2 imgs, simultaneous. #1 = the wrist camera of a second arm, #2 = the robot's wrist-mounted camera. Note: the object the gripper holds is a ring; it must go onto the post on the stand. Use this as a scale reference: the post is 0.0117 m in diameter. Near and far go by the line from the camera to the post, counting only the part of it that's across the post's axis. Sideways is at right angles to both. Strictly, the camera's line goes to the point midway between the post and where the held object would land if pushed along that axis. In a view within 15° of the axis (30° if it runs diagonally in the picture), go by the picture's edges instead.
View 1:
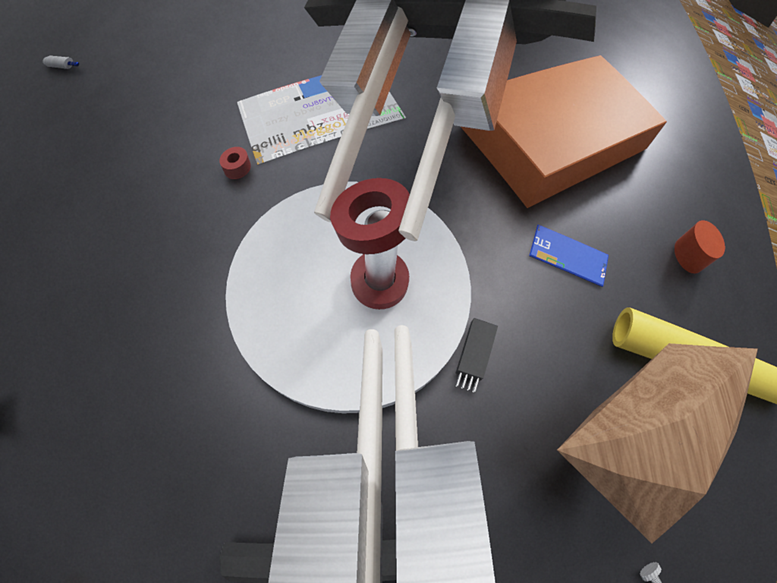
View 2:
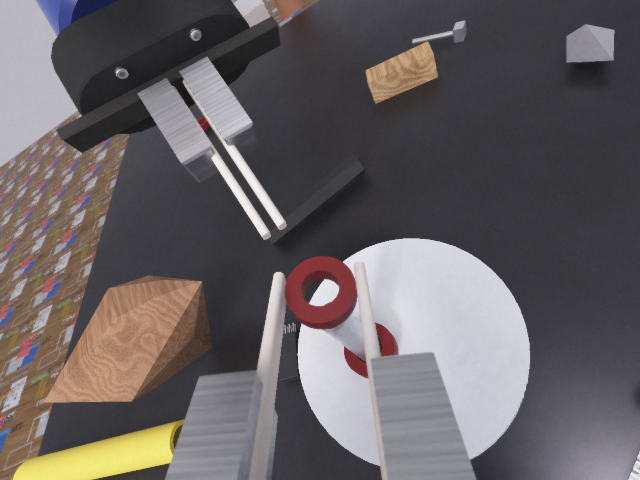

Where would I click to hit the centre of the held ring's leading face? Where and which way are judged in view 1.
(375, 222)

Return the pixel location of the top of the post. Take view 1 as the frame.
(382, 223)

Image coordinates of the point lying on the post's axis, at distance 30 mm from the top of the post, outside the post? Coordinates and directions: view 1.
(385, 165)

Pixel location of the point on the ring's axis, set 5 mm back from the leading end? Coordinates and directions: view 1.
(371, 211)

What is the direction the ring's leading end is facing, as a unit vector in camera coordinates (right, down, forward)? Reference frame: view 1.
[0.20, 0.51, 0.84]

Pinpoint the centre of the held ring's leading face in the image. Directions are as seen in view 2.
(322, 295)

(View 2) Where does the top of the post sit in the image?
(330, 315)

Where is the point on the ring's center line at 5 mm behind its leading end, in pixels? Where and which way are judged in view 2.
(320, 290)

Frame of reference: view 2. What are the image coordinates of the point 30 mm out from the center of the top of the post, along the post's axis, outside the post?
(289, 279)

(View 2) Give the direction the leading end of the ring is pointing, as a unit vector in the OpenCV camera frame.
[0.16, 0.54, 0.83]

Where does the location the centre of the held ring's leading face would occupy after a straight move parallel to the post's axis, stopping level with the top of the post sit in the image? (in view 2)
(331, 303)

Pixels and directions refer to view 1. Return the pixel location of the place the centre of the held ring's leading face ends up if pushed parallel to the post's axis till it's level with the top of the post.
(375, 234)

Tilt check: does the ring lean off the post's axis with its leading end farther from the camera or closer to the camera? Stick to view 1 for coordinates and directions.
Closer

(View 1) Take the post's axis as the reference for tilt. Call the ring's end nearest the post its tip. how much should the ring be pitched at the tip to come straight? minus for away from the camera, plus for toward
-9.5°

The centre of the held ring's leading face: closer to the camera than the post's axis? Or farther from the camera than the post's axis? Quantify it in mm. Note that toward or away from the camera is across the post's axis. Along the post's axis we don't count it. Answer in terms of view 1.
4 mm closer

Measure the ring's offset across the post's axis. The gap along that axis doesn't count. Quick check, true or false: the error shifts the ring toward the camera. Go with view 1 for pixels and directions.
True
